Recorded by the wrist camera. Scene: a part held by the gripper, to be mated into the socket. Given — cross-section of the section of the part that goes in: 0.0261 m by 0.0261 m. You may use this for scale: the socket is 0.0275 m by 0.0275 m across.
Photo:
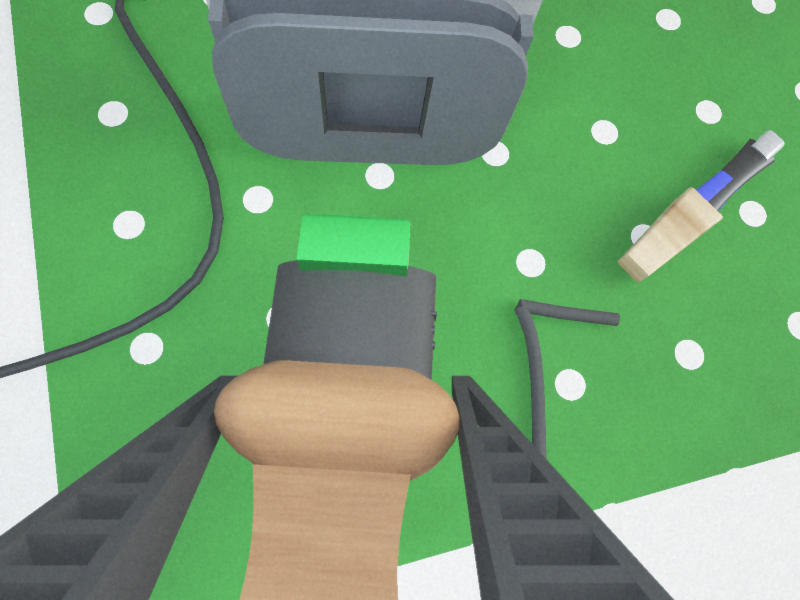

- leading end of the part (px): (360, 239)
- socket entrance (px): (374, 108)
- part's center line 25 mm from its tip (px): (351, 330)
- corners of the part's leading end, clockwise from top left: (306, 213), (407, 219), (406, 261), (318, 256)
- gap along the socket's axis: 39 mm
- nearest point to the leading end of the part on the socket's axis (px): (372, 238)
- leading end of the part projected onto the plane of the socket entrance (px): (362, 109)
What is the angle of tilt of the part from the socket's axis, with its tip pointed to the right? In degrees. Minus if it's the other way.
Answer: 4
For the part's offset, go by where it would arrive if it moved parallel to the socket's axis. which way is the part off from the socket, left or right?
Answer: left
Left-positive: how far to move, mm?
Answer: -3 mm
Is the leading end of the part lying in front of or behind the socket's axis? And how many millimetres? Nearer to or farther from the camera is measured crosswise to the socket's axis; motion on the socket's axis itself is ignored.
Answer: 1 mm behind
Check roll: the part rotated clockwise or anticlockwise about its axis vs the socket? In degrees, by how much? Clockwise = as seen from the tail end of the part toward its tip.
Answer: 4° anticlockwise
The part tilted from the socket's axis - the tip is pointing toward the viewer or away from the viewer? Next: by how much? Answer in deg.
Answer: 4° away
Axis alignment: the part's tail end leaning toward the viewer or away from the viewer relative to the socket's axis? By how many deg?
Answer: 4° toward
